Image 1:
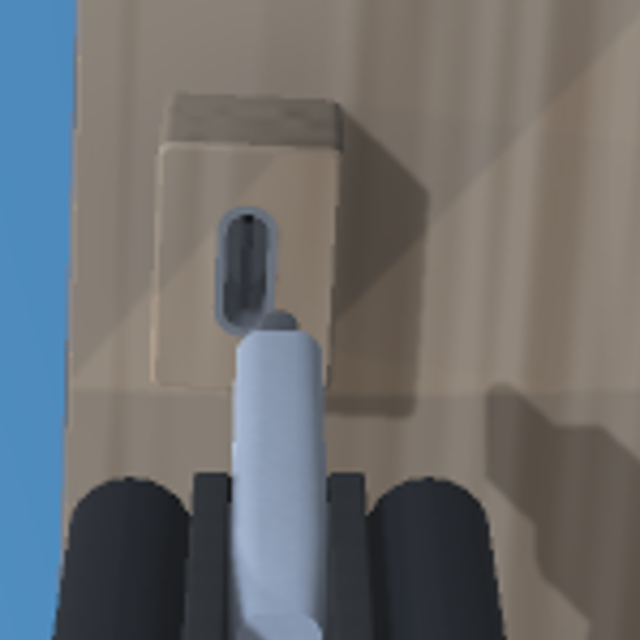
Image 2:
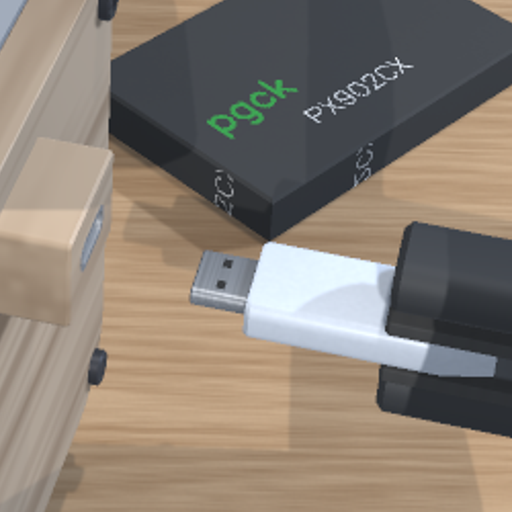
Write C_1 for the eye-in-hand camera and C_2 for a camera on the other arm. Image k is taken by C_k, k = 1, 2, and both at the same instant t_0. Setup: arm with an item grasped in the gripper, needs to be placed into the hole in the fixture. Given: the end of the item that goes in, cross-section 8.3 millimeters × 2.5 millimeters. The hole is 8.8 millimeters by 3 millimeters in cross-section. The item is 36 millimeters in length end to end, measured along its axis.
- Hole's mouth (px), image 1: x=245, y=271
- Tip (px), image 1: x=279, y=366
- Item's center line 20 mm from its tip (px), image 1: x=279, y=531
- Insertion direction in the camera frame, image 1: [0.01, -0.22, 0.97]
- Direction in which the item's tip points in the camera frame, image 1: [0.00, -0.22, 0.98]
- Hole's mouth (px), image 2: x=92, y=237
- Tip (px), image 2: x=196, y=276
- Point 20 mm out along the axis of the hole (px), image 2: x=255, y=269
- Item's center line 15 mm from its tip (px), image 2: x=320, y=300
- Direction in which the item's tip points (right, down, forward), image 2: [-0.97, -0.17, 0.14]
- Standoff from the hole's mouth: 0.013 m
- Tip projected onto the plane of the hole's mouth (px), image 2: x=90, y=255
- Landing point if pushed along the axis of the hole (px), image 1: x=281, y=277
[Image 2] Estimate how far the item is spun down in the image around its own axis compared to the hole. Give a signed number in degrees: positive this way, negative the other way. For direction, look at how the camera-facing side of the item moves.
3
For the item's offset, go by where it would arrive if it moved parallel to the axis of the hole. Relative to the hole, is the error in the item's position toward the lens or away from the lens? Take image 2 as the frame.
Away from the lens
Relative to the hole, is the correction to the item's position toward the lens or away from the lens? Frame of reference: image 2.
Toward the lens
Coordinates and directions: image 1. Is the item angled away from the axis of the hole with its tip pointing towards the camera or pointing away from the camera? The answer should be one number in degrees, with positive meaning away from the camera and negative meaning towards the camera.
0
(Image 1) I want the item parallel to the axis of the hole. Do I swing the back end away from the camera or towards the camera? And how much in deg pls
0°
